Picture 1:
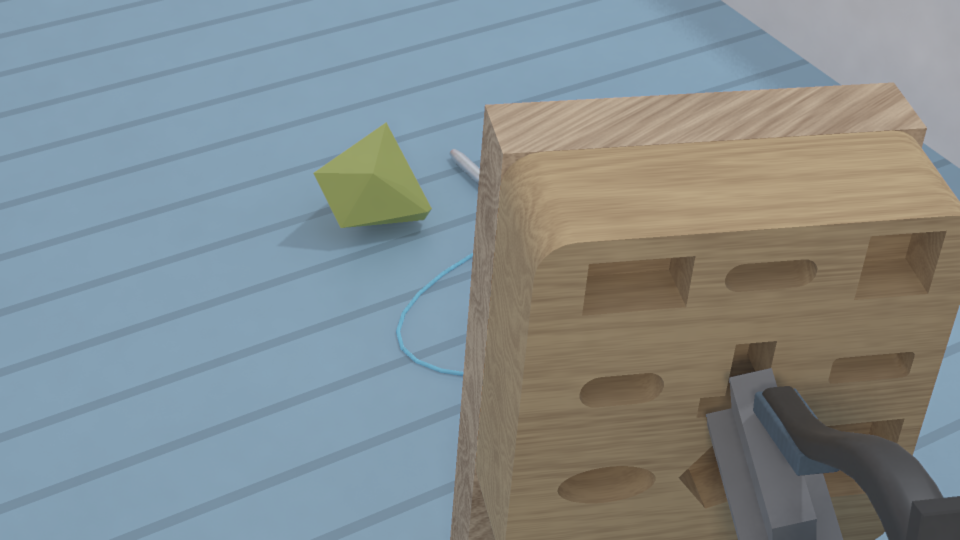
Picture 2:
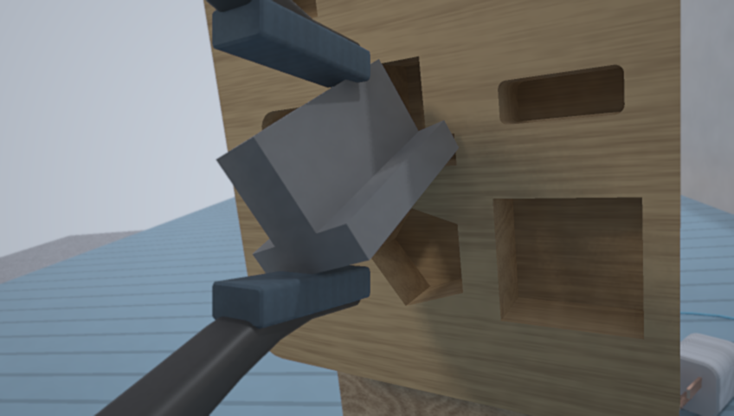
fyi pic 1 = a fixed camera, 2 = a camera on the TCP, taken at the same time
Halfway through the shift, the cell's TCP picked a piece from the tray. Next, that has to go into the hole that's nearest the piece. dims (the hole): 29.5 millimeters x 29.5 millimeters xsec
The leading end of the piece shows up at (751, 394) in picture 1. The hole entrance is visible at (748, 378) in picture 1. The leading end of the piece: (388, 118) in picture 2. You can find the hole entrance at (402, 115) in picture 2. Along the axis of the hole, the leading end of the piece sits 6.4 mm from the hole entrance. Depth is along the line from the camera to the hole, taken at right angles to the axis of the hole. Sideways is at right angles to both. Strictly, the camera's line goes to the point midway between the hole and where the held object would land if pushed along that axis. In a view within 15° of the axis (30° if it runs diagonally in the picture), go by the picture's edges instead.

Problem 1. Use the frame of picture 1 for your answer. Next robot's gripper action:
Tilt the piece's tail end 8.6° right and 16.4° closer to the camera, pivoting on its leading end. Turn it 16.6° clockwise, as seen from its tail end. Move the piece 1 mm right. Then push it straight in.
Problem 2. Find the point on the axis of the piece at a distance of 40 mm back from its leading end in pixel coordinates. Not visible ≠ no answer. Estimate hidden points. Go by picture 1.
(786, 513)
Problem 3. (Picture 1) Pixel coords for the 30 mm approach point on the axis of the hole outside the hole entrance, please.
(781, 446)
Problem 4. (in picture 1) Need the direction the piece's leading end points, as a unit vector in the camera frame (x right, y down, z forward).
[-0.17, -0.83, 0.53]
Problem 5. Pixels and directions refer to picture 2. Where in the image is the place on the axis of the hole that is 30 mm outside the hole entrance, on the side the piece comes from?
(340, 121)
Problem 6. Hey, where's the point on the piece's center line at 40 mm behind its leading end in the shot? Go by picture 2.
(303, 190)
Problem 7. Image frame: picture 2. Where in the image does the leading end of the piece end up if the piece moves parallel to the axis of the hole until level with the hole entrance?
(399, 117)
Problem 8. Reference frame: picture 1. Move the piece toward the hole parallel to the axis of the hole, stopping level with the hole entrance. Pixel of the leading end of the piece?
(744, 380)
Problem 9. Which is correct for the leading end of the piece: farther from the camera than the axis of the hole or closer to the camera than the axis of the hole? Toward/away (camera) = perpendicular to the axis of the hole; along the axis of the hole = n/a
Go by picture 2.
Farther
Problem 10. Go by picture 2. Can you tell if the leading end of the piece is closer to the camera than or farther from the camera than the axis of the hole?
Farther
